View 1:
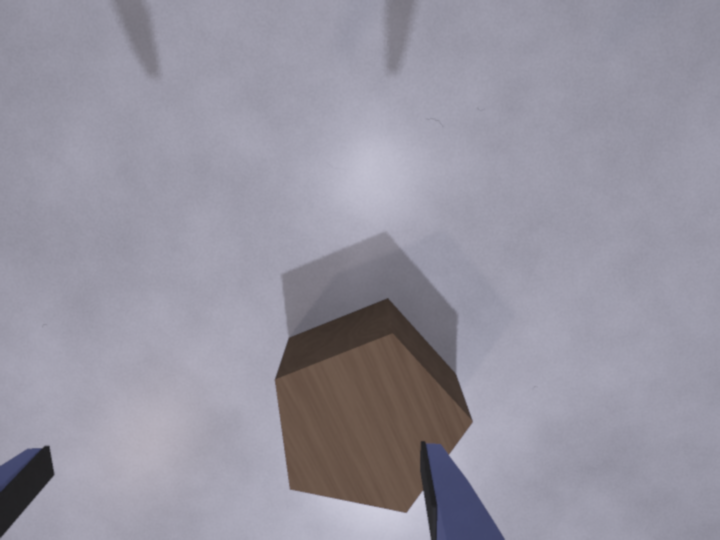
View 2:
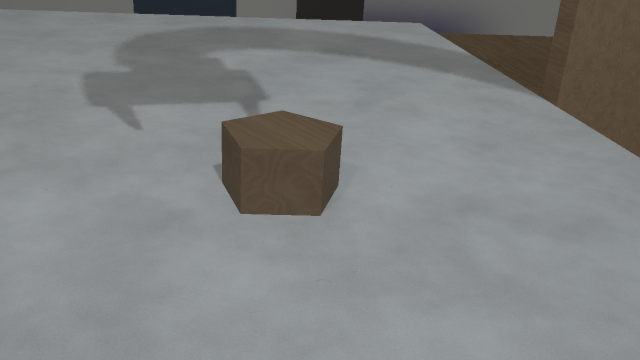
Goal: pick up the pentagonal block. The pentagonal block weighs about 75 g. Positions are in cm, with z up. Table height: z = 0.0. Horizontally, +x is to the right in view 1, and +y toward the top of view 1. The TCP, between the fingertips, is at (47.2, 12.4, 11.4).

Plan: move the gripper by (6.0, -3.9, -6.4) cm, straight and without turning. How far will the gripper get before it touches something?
All the way
